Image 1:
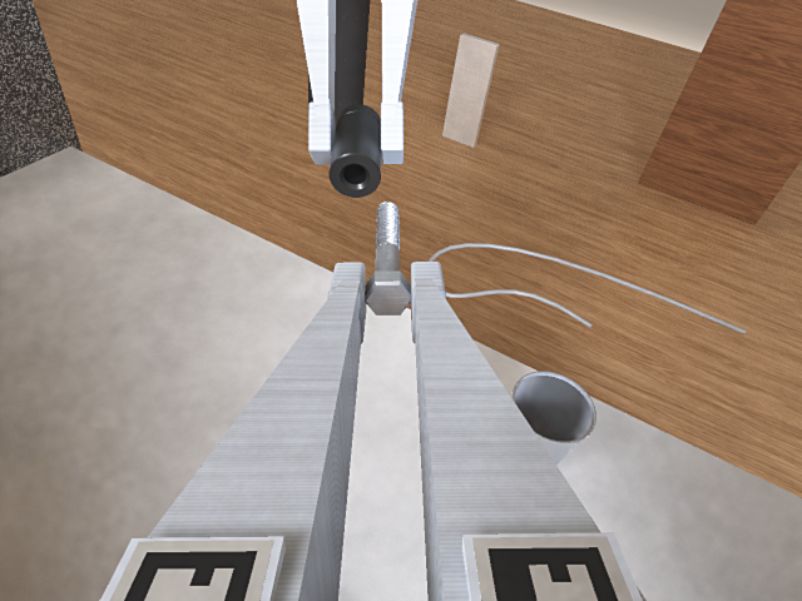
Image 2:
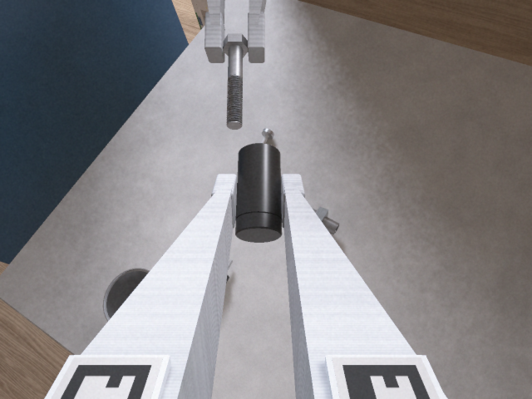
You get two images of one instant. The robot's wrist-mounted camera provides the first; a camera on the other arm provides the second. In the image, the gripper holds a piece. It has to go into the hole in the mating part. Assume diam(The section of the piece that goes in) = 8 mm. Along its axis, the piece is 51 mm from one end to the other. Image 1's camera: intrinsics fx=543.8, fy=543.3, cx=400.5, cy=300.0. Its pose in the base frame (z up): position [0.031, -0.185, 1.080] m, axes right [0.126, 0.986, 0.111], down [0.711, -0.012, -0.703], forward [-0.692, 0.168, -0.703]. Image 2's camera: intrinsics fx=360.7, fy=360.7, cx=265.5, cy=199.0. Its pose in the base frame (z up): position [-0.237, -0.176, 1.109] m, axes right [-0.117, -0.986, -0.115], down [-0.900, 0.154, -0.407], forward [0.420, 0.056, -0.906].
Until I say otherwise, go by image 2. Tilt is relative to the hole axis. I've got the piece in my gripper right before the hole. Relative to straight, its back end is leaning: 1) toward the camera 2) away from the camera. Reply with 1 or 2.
1
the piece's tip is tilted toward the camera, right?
no
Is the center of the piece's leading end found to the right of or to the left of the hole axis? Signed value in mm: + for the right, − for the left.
-12.3
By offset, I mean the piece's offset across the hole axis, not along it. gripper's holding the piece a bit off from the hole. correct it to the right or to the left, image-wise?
to the right
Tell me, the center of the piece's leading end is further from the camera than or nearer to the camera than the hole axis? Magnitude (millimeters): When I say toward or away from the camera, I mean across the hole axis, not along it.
3.6 mm further
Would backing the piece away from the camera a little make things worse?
Yes
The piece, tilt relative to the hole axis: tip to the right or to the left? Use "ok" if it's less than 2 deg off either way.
ok
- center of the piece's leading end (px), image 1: (387, 210)
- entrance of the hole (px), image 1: (354, 176)
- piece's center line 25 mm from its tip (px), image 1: (387, 249)
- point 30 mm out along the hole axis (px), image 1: (350, 225)
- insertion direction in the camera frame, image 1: [-0.01, -0.71, 0.70]
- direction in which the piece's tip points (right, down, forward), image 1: [-0.02, -0.63, 0.78]
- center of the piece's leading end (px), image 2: (234, 126)
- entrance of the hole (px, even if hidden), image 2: (259, 154)
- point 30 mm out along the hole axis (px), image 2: (259, 103)
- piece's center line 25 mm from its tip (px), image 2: (235, 83)
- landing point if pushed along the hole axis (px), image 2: (233, 157)
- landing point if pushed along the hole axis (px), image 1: (388, 182)
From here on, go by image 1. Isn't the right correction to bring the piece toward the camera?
Yes
